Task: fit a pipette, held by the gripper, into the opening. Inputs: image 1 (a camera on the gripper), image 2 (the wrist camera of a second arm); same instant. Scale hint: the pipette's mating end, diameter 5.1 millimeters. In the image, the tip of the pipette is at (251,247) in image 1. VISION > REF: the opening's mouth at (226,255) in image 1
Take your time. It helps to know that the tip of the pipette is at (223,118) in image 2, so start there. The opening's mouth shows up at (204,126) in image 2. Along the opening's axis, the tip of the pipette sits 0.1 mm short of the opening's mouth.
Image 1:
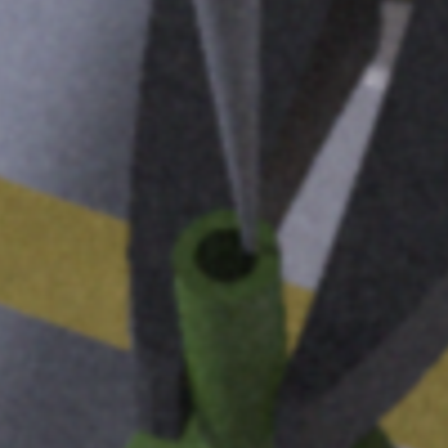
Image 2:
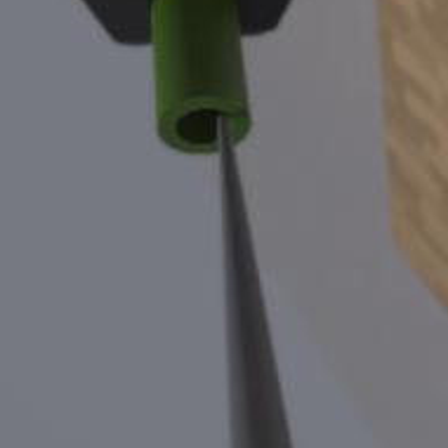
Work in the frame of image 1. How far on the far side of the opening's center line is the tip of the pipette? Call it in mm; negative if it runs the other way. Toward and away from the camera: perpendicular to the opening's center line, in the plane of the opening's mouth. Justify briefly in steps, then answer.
Image 1: tip at (251,247), opening at (226,255)
Image 2: tip at (223,118), opening at (204,126)
Let g be the gap along the axis, d the offset away from image 1's camera, and s the offset to the right in image 1
s ≈ 2.1 mm
In image 1 it looks 0.4 mm out along the axis: 0.58 g + 0.82 d - 0.01 s = 0.4
In image 2 it looks -0.6 mm out along the axis: 0.79 g - 0.56 d - 0.23 s = -0.6
Solving: g = 0.1 mm, d = 0.4 mm
Answer: 0.4
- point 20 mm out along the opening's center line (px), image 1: (208,97)
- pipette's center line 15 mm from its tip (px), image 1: (240,133)
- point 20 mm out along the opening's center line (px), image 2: (222,321)
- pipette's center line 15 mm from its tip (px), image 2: (239,260)
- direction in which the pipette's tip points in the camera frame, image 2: [-0.12, -0.79, 0.60]
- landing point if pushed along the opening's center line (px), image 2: (223,117)
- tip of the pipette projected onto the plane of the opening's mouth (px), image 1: (251,248)
